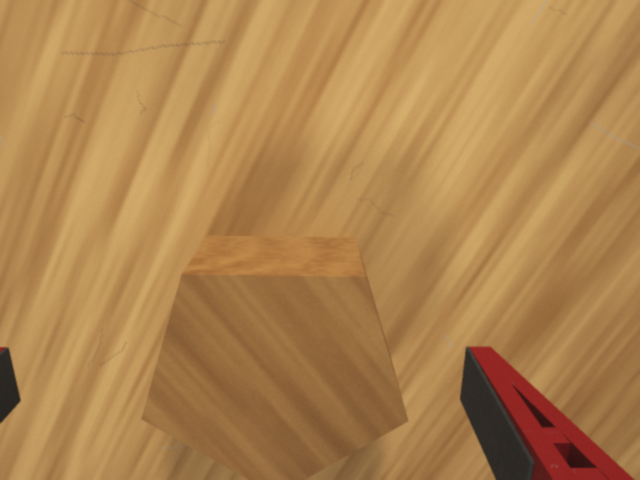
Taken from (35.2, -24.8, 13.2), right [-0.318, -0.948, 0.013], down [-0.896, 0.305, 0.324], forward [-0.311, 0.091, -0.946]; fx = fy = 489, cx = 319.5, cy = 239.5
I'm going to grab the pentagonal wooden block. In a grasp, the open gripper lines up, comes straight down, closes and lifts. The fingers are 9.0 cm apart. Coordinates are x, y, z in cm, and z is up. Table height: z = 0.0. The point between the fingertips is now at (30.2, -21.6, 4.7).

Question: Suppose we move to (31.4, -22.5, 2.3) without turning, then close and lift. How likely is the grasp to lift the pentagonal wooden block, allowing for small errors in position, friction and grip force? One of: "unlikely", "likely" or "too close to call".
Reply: likely
